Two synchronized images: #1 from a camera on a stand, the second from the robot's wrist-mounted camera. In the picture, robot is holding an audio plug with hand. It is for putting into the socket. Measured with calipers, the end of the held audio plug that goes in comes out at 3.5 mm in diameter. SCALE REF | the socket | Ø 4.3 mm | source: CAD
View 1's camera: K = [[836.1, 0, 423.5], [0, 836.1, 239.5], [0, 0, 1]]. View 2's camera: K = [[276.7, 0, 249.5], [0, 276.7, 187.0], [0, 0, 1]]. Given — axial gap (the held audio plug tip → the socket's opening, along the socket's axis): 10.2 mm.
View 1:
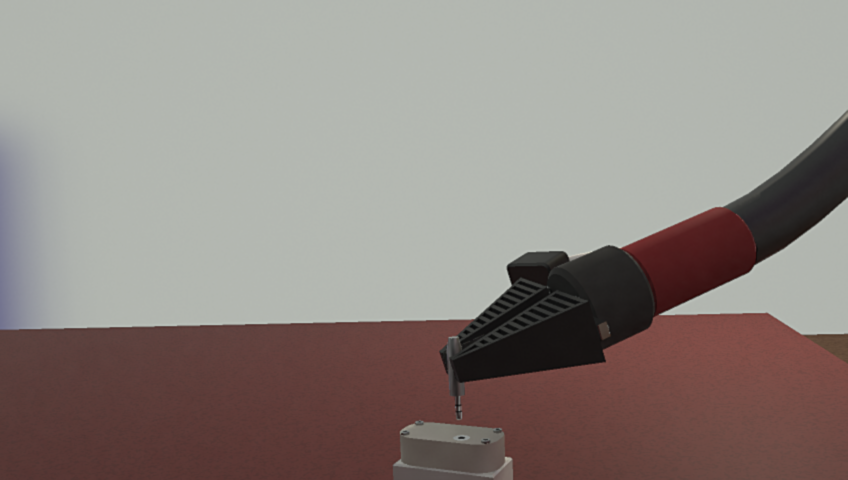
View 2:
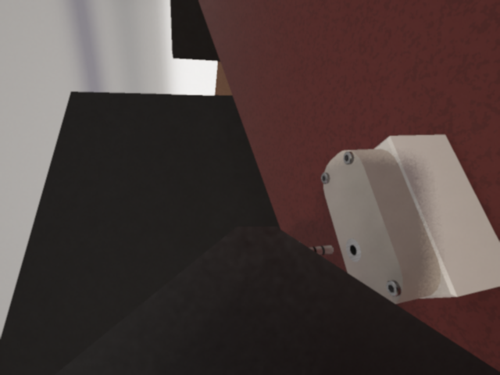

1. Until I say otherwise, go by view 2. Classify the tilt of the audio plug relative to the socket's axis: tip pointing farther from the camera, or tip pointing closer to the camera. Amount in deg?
Farther, 1.4°

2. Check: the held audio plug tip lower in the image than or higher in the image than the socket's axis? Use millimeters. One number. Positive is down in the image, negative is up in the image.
-2

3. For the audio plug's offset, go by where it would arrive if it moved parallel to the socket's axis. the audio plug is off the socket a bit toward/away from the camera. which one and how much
toward, 1 mm
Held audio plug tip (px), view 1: (459, 419)
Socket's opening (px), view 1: (461, 437)
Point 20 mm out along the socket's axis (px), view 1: (459, 402)
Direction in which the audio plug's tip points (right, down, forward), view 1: [0.07, 1.00, 0.04]
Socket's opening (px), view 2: (353, 250)
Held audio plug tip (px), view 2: (331, 249)
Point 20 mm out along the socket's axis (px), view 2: (309, 257)
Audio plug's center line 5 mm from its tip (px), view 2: (320, 250)
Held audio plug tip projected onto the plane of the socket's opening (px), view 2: (353, 246)
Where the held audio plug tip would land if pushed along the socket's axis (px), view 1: (459, 437)
